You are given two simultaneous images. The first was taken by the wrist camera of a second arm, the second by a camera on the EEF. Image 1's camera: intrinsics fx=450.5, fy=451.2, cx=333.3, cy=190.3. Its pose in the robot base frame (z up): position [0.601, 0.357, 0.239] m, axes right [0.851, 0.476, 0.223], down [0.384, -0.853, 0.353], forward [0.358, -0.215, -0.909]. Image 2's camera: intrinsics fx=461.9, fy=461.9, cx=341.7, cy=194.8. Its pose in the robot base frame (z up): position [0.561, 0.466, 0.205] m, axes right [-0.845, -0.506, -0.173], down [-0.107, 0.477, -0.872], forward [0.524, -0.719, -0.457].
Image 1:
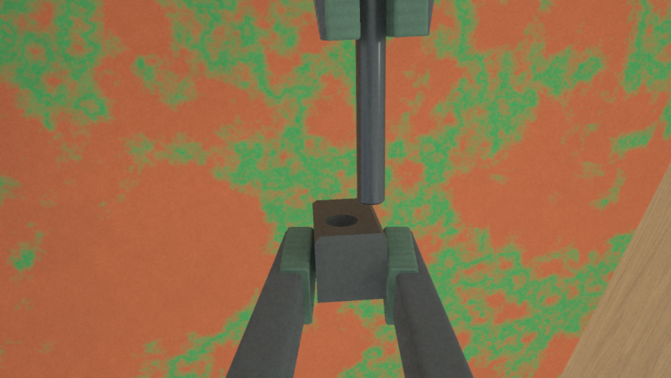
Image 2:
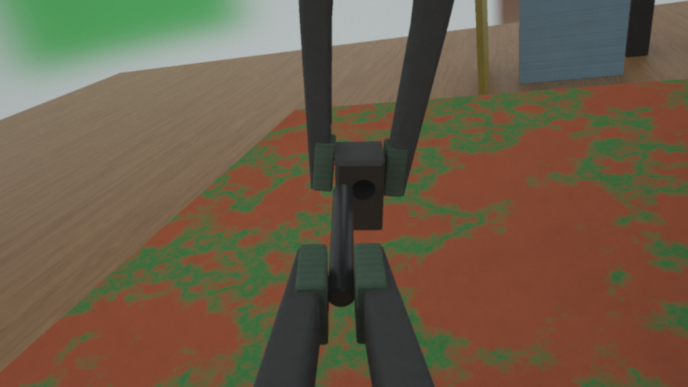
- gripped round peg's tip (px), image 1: (370, 201)
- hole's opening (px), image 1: (341, 220)
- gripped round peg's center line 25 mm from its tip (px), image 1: (370, 117)
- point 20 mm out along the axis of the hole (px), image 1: (339, 157)
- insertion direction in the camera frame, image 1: [0.04, 0.95, 0.30]
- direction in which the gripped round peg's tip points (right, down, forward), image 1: [0.02, 0.97, 0.25]
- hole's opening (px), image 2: (363, 190)
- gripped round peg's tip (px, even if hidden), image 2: (343, 191)
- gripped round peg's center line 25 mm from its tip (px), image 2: (342, 230)
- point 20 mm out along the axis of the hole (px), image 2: (365, 216)
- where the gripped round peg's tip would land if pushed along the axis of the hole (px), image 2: (342, 183)
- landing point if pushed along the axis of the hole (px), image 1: (371, 222)

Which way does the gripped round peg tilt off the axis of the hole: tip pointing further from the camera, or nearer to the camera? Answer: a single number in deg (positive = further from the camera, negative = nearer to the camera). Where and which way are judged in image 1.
-3

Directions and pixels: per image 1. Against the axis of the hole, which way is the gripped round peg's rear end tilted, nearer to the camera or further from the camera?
further

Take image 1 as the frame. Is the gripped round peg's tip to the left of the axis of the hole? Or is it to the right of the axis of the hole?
right

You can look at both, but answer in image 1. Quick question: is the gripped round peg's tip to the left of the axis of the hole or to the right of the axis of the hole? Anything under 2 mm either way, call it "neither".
right

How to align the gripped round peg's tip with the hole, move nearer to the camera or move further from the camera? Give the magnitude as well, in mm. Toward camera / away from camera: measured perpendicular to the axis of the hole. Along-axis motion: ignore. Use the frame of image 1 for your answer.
further, 2.4 mm

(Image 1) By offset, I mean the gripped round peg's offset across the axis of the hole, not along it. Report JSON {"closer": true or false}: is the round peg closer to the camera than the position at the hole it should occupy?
{"closer": true}

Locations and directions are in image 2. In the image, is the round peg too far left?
Yes
